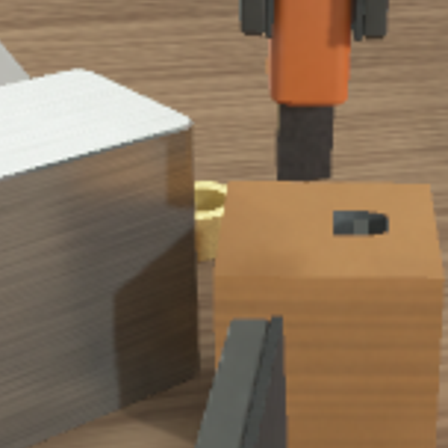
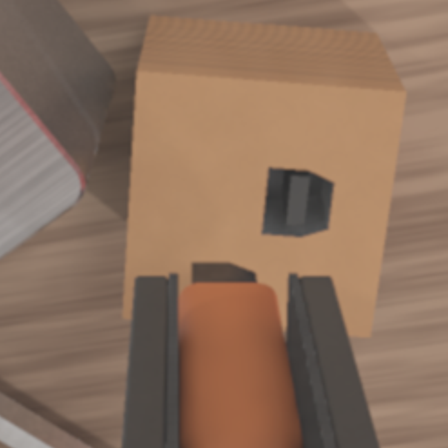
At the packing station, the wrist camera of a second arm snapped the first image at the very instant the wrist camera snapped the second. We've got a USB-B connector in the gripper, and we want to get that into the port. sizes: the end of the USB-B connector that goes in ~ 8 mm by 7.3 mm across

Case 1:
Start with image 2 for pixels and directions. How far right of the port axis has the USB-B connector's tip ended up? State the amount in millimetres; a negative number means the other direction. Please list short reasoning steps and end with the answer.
Leading end at (223, 293), port at (298, 203)
Gap along the axis ≈ 11.2 mm
Pushed straight in, it lands at (222, 253)
Its miss has a component of 78.8 px left
Scale that way ≈ 8.26 px/mm
Offset = 78.8 / 8.26 = 9.5 mm
Answer: -9.5
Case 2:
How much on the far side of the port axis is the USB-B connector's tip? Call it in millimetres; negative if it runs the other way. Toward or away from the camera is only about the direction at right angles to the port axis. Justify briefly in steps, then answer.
Image 2: leading end at (223, 293), port at (298, 203)
Image 1: leading end at (302, 171), port at (361, 223)
Let g be the gap along the axis, d the offset away from image 2's camera, and s the offset to the right in image 2
s ≈ -9.5 mm
In image 2 it looks 8.8 mm out along the axis: 0.38 g + 0.92 d + 0.08 s = 8.8
In image 1 it looks 6.9 mm out along the axis: 0.91 g - 0.41 d + 0.08 s = 6.9
Solving: g = 11.0 mm, d = 5.8 mm
Answer: +5.8
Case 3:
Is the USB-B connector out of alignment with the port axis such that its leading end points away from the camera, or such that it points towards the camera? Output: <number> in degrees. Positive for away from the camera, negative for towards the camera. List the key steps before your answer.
Leading end at (223, 293)
30 mm back along its center line: (234, 436)
If it were straight, that would be at (223, 439)
The difference has a component of 1.6 px towards the camera
At about 9.44 px/mm, that's 1.6 / 9.44 = 0.2 mm
Its tail end leans asin(0.2 / 30) = 0° that way
Answer: 0
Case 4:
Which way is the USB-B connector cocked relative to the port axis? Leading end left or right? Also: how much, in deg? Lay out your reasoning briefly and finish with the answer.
Leading end at (223, 293)
30 mm back along its center line: (234, 436)
If it were straight, that would be at (223, 439)
The difference has a component of 11.1 px right
At about 11.01 px/mm, that's 11.1 / 11.01 = 1.0 mm
Its tail end leans asin(1.0 / 30) = 2° that way, so its leading end points left
Answer: 2° left
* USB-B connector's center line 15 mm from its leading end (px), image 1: (307, 66)
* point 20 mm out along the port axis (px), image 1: (364, 93)
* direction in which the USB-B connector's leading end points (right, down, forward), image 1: [-0.07, 0.91, 0.42]
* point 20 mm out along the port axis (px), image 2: (309, 274)
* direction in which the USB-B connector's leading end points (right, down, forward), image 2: [0.00, -0.37, 0.93]
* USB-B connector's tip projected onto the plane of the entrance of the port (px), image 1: (302, 244)
